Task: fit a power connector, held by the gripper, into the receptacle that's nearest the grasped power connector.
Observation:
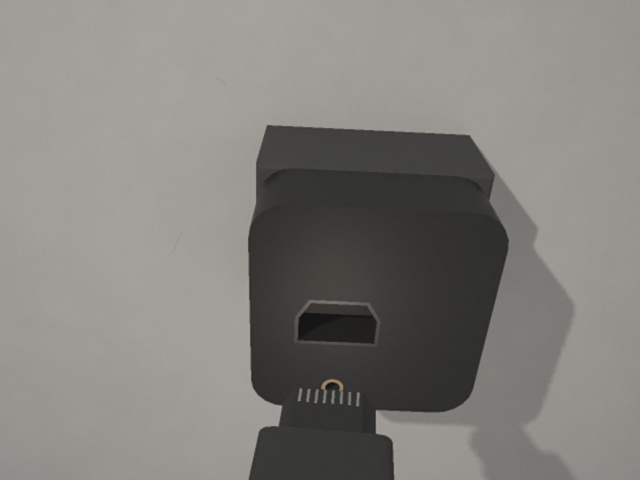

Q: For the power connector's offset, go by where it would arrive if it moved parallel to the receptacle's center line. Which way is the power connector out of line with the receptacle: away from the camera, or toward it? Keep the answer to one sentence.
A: It is out of line toward the camera.
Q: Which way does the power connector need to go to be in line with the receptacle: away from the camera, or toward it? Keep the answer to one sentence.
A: It needs to go away from the camera.
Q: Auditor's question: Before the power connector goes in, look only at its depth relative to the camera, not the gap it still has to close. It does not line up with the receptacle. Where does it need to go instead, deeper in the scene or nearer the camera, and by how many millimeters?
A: Deeper in the scene, 1 mm
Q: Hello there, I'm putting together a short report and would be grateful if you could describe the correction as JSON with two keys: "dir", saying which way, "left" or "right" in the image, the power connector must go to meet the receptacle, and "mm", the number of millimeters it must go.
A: {"dir": "right", "mm": 2}
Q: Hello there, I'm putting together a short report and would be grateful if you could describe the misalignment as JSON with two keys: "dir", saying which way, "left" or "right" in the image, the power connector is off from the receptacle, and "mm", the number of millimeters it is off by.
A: {"dir": "left", "mm": 2}
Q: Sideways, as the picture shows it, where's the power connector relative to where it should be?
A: Too far left
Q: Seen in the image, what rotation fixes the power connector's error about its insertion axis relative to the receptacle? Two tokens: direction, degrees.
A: clockwise 1.8
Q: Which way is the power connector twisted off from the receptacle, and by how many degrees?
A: Counterclockwise, 1.8°
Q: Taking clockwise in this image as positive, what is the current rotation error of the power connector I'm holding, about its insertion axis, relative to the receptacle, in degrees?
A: -1.8°
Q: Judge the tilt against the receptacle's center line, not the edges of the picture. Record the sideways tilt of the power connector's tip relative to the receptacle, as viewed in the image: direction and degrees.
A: Right, 3.9°
